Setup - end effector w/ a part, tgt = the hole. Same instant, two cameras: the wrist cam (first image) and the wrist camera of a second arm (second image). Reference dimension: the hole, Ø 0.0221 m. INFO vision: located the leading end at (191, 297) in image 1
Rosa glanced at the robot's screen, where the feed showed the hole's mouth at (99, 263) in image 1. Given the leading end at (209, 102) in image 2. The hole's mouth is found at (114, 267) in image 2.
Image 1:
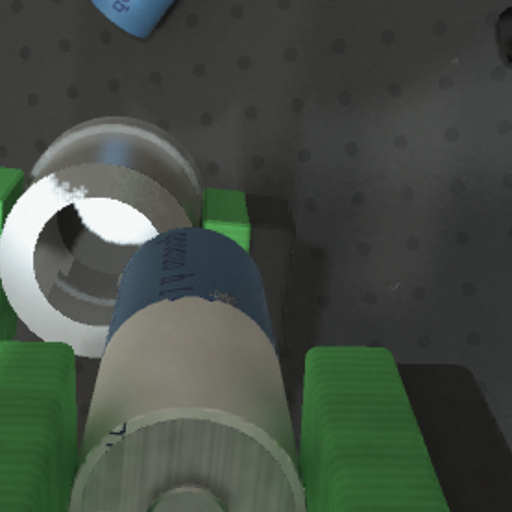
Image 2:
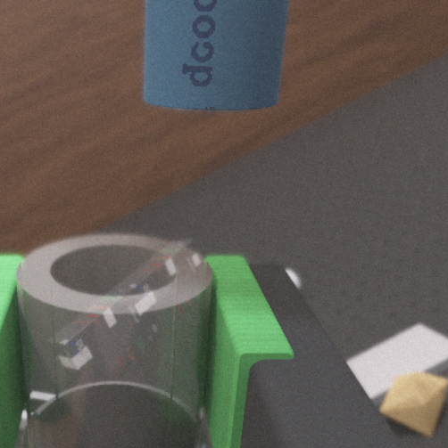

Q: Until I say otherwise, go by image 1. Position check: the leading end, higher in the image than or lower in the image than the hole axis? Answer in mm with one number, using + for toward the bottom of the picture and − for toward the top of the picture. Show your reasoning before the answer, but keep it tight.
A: Leading end at (191, 297), hole at (99, 263)
Gap along the axis ≈ 27.3 mm
Pushed straight in, it lands at (192, 252)
Its miss has a component of 9.8 px toward the top of the picture
Scale that way ≈ 5.84 px/mm
Offset = 9.8 / 5.84 = 1.7 mm
Answer: -1.7
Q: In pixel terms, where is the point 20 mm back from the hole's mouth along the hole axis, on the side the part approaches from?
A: (89, 296)
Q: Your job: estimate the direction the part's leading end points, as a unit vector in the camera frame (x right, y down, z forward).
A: [-0.04, -0.31, 0.95]
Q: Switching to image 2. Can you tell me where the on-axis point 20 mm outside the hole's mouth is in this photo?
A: (114, 152)
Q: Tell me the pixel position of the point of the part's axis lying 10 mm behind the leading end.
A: (213, 35)
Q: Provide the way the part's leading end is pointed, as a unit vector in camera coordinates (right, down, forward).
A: [0.00, 0.92, 0.38]
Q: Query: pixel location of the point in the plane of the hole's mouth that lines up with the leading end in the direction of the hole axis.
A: (199, 260)
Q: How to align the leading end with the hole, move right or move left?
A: Left
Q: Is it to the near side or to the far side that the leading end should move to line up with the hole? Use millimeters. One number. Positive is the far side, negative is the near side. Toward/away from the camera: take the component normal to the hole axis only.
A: -4.6
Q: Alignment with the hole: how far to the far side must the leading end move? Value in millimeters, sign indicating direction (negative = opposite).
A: -4.6
